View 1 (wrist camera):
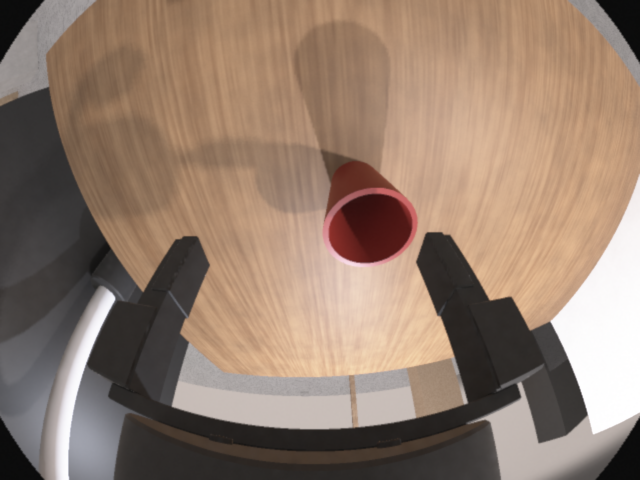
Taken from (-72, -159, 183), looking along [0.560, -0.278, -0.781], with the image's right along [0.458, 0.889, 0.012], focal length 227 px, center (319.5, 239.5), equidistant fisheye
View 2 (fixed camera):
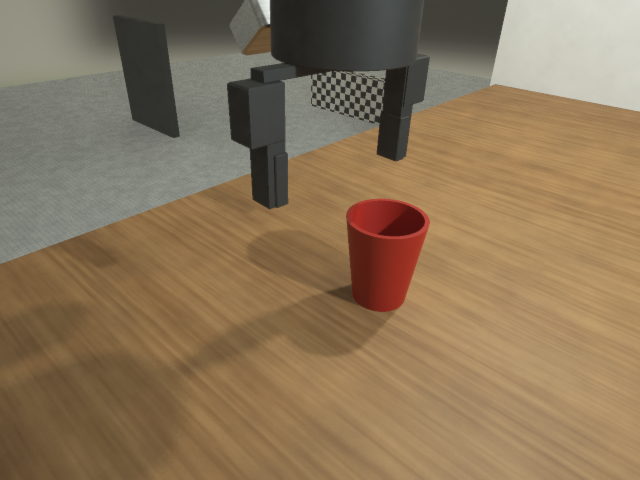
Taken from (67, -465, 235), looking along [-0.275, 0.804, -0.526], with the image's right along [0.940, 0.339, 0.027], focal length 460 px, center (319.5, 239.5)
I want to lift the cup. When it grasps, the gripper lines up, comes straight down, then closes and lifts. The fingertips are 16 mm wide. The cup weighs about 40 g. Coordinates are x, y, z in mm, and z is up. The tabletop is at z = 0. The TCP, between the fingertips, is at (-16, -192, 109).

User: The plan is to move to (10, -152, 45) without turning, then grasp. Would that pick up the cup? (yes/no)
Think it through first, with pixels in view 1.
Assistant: Open fingertips: (307, 192) and (442, 195)
Their height above the table: 45 mm
Way in: clear.
The fingers overlap it by 28 mm from their tips.
Width at the pads: 58 mm
Once gripped, the pads press on it about 10° from head-on.
Weight: about 40 g
Center of mass: (361, 202), 14 mm horizontally from the middle of where it's gripped
The pads can hold that.
Answer: yes

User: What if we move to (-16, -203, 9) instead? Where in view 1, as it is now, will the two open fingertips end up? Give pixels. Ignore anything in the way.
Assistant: (242, 177) and (363, 173)

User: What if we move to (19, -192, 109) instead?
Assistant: (248, 293) and (428, 288)

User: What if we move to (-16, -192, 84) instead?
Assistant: (220, 221) and (404, 218)
